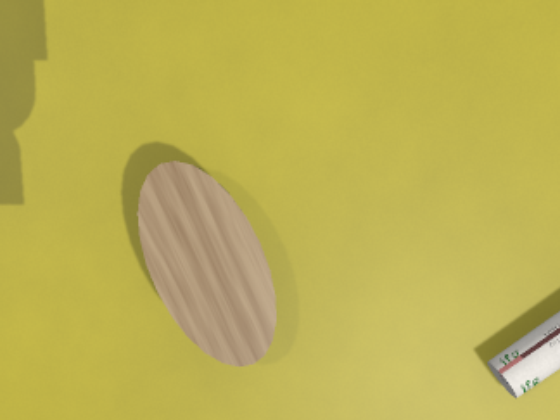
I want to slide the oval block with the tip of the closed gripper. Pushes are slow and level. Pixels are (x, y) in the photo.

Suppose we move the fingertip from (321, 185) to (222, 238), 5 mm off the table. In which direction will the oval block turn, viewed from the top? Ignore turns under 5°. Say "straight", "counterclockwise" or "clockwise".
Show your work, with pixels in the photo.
In the photo, it goes mostly left.
The center of mass is at (208, 265).
The push's line passes above the center of mass.
Pushing left, above the center of mass, turns it counterclockwise.
Answer: counterclockwise
